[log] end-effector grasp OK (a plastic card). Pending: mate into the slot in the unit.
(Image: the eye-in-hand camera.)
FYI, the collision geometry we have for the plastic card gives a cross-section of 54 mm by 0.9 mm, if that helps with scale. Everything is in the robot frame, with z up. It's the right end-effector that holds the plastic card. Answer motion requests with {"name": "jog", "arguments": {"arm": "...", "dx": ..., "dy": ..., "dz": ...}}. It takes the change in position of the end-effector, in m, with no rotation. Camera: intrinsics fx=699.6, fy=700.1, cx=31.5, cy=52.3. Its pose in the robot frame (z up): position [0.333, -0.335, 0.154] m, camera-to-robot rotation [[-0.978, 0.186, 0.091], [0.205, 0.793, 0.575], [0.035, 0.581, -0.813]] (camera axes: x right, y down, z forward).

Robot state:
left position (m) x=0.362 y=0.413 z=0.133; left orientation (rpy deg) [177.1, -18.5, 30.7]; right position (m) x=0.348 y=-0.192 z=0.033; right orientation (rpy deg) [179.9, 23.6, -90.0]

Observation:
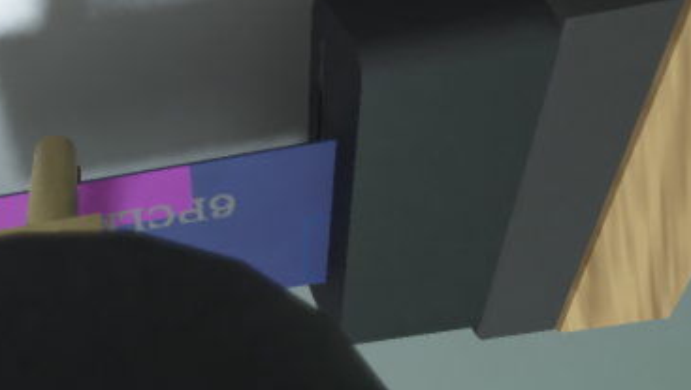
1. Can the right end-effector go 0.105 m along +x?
{"name": "jog", "arguments": {"arm": "right", "dx": 0.105, "dy": 0.000, "dz": 0.000}}
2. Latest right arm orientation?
[179.9, 23.6, -90.0]
